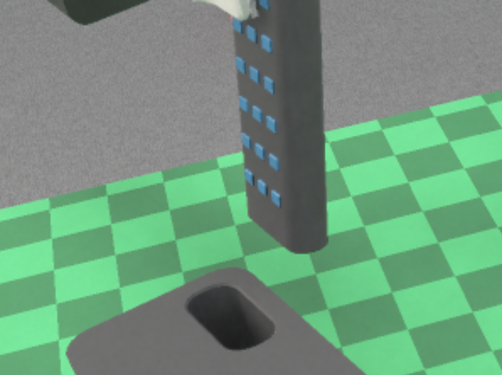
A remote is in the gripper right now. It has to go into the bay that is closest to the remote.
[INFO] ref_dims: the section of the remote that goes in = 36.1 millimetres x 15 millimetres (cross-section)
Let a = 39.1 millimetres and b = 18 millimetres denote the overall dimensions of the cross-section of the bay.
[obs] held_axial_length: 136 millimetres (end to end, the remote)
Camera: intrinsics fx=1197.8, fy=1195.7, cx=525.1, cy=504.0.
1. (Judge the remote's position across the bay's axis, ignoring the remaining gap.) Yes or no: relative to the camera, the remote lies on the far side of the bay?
Yes
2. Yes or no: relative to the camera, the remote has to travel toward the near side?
Yes
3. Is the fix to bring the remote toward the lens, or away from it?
Toward the lens, 19.6 mm.
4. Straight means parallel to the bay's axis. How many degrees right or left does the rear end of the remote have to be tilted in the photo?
11° left.
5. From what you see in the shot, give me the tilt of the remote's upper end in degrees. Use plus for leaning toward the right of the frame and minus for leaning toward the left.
11°
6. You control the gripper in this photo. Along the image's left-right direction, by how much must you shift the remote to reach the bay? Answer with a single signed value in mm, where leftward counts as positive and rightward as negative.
+25.6 mm
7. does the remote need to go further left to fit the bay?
yes
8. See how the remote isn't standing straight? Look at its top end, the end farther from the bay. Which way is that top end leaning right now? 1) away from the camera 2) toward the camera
1
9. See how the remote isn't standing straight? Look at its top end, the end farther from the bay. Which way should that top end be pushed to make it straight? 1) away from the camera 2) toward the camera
2
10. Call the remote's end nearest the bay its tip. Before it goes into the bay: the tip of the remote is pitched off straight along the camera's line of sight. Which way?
Toward the lens
